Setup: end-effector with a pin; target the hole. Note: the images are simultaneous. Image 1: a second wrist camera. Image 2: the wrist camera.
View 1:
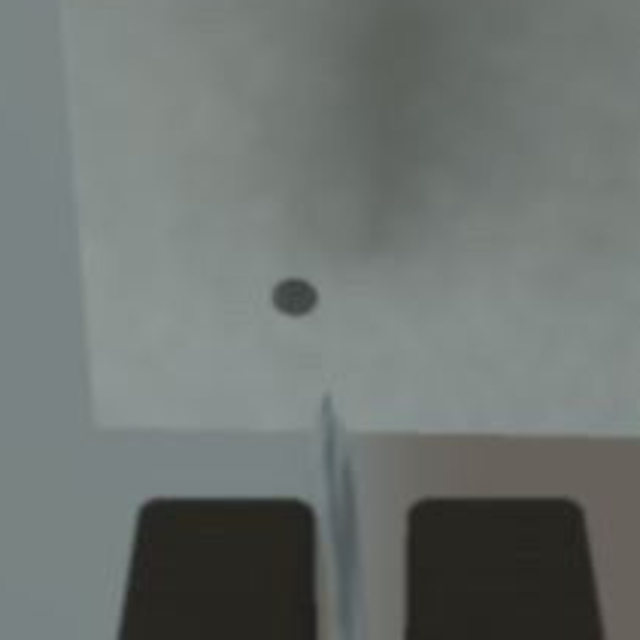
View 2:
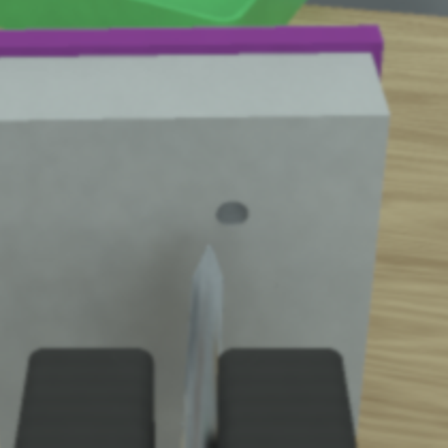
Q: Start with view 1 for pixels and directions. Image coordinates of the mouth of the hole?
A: (294, 297)
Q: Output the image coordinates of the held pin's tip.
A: (327, 395)
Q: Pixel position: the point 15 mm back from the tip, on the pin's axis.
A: (335, 540)
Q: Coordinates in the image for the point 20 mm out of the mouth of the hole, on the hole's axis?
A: (277, 472)
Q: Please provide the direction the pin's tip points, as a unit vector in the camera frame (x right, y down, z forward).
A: [-0.06, -0.39, 0.92]
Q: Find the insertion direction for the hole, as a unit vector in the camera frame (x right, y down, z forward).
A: [0.02, -0.40, 0.92]
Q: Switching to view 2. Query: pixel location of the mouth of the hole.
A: (232, 214)
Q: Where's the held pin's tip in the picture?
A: (209, 246)
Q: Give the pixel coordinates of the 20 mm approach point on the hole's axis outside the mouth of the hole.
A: (244, 346)
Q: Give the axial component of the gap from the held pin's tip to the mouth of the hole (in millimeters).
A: 8.5
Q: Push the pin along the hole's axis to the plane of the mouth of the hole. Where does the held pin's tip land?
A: (206, 195)
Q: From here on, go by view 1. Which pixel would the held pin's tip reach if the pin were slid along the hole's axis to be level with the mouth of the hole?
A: (331, 326)
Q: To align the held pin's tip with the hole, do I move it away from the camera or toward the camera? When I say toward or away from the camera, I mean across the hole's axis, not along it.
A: Toward
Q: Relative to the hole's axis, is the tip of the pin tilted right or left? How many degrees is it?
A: 5° left
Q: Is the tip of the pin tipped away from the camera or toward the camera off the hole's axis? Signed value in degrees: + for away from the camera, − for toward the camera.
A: 1
